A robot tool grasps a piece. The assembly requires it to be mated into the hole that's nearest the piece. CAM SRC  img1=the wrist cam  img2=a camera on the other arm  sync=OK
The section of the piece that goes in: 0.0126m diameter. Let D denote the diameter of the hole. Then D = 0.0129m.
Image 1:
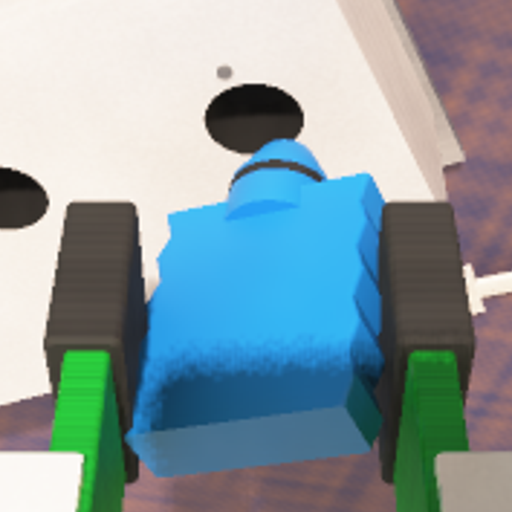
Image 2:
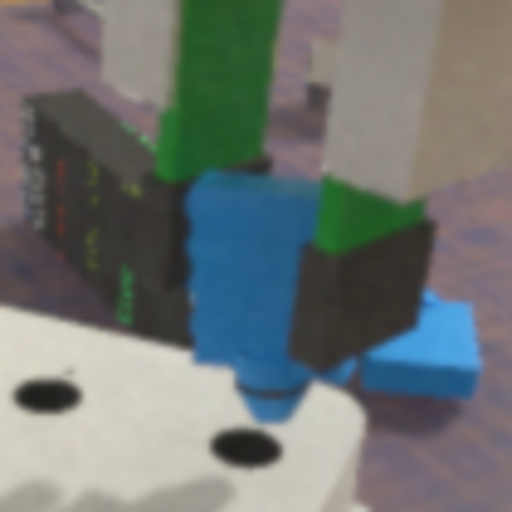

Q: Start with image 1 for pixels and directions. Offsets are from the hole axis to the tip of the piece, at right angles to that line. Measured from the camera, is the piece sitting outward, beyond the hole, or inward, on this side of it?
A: Inward
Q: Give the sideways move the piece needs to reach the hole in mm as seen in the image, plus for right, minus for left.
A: -4.1 mm
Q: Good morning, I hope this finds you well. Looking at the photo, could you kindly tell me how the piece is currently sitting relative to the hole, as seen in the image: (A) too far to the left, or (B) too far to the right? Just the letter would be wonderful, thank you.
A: B
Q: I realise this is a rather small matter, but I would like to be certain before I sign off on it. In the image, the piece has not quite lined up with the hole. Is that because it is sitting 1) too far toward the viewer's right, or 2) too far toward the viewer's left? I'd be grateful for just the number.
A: 1
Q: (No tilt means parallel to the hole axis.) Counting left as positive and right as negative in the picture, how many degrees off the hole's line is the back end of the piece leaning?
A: 6.9°
